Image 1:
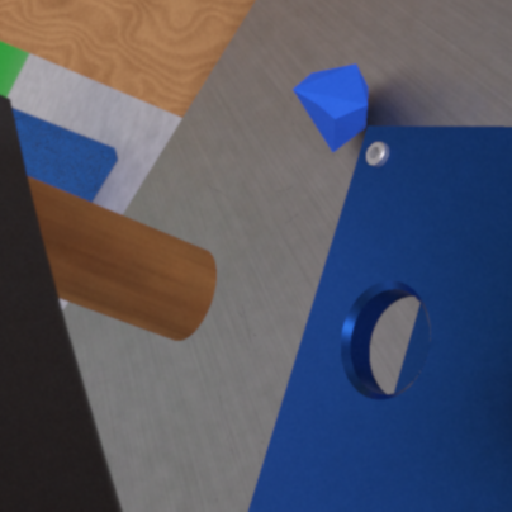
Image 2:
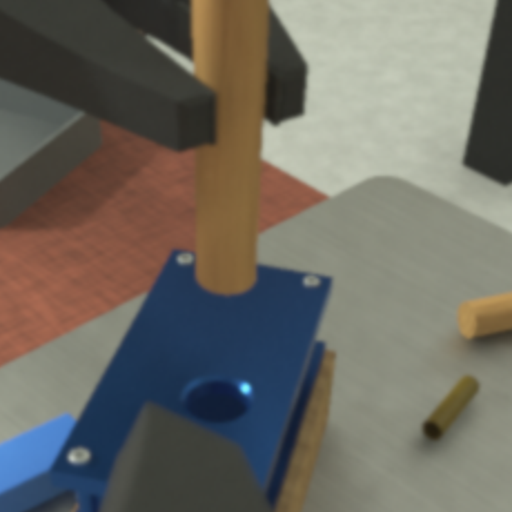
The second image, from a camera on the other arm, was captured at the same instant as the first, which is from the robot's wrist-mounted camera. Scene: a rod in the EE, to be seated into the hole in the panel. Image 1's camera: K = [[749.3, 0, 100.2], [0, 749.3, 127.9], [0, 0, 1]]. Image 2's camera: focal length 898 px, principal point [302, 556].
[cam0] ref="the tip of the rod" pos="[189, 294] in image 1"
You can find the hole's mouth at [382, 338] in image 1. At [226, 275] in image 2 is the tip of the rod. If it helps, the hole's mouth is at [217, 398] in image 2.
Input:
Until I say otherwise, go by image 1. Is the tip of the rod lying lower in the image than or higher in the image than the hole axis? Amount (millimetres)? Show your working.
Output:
Tip at [189, 294], hole at [382, 338]
Gap along the axis ≈ 33.7 mm
Pushed straight in, it lands at [370, 354]
Its miss has a component of 19.4 px down in the image
Scale that way ≈ 6.53 px/mm
Offset = 19.4 / 6.53 = 3.0 mm
So: Lower, 3.0 mm
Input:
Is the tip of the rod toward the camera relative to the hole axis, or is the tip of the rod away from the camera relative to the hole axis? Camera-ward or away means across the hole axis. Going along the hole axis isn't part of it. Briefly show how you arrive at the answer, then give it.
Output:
Image 1: tip at [189, 294], hole at [382, 338]
Image 2: tip at [226, 275], hole at [217, 398]
Let g be the gap along the axis, d the offset away from image 1's camera, and s the offset downward in image 1
s ≈ 3.0 mm
In image 1 it looks 25.7 mm out along the axis: 0.73 g + 0.68 d - 0.01 s = 25.7
In image 2 it looks 2.2 mm across the axis (right is positive): 0.97 d + 0.23 s = 2.2
Solving: g = 33.8 mm, d = 1.6 mm
So: Away
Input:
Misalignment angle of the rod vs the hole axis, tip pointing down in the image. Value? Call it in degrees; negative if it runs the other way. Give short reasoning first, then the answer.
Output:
Tip at [189, 294]
10 mm back along its center line: [128, 270]
If it were straight, that would be at [127, 273]
The difference has a component of 3.2 px up in the image
At about 7.39 px/mm, that's 3.2 / 7.39 = 0.4 mm
Its rear end leans asin(0.4 / 10) = 2° that way, so its tip points down in the image
So: 2
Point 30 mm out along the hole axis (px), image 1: [222, 283]
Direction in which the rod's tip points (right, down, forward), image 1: [0.87, 0.39, 0.30]
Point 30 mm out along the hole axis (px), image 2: [216, 296]
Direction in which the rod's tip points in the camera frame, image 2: [-0.08, 0.60, 0.80]
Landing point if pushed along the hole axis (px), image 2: [225, 391]
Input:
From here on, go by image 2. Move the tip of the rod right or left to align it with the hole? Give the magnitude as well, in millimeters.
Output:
Left, 2.2 mm
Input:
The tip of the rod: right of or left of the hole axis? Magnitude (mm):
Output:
Right, 2.2 mm
